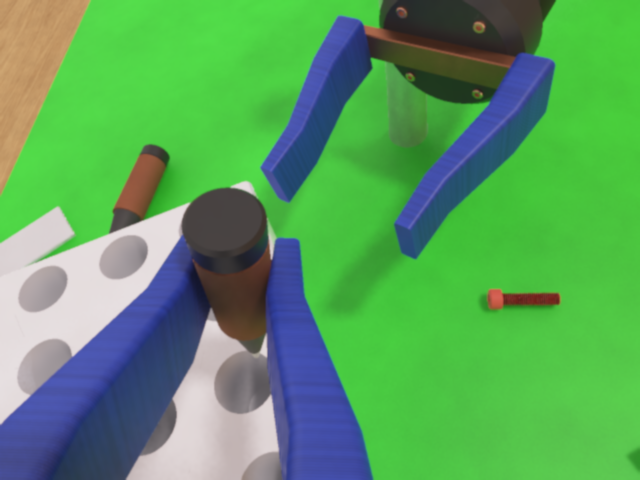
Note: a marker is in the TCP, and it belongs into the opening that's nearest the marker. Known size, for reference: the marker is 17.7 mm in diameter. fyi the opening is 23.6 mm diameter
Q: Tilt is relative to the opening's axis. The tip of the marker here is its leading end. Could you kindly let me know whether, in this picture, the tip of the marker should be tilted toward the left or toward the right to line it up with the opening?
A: The tip should be tilted toward the right.
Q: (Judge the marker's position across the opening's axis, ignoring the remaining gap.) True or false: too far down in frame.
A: False
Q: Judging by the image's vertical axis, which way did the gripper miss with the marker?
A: Up
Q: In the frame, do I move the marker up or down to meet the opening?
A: down
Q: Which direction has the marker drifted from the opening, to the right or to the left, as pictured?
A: It has drifted to the right.
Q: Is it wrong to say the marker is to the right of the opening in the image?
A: No
